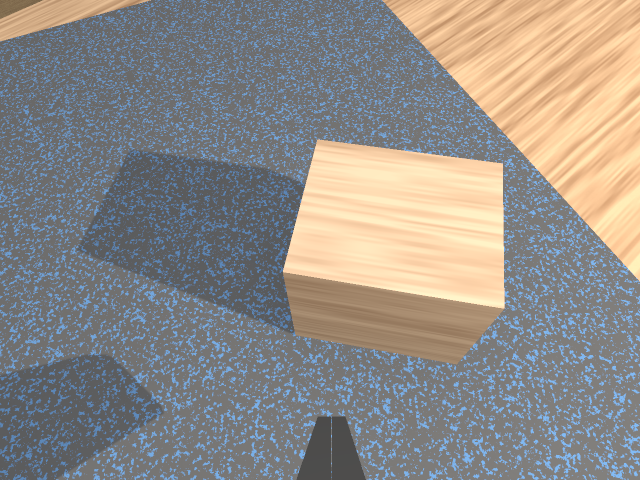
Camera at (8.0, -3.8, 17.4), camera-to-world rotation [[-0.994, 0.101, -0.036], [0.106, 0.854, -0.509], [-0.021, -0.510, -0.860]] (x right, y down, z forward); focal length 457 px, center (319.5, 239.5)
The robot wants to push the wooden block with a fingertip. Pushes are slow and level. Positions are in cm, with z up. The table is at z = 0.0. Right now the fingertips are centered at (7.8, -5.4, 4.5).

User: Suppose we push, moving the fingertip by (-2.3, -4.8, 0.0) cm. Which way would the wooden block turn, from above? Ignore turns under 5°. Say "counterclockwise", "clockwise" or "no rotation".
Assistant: no rotation

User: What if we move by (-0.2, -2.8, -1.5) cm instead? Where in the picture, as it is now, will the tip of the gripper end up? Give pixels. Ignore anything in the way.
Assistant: (326, 351)
